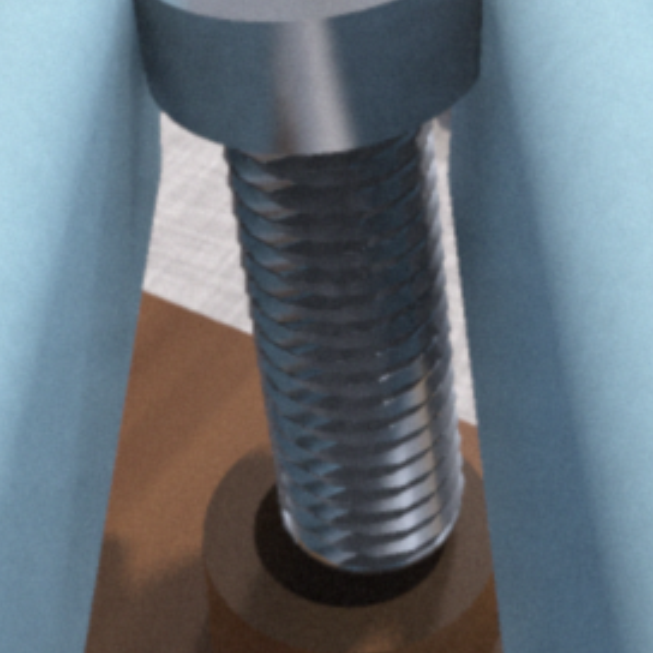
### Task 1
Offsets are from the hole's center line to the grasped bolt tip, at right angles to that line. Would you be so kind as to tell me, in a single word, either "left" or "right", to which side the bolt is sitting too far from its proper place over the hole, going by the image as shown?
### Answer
right
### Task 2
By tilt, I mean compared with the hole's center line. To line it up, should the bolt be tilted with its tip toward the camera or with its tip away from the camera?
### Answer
Tilt it 2° with its tip toward the camera.
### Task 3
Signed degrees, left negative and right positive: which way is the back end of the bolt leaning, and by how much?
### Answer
-4°
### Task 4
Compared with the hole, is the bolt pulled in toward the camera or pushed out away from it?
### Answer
Pushed out
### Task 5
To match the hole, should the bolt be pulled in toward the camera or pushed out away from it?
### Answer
Pulled in
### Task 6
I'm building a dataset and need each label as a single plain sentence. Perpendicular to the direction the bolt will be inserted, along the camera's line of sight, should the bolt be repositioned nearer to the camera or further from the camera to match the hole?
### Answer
It should be repositioned nearer to the camera.
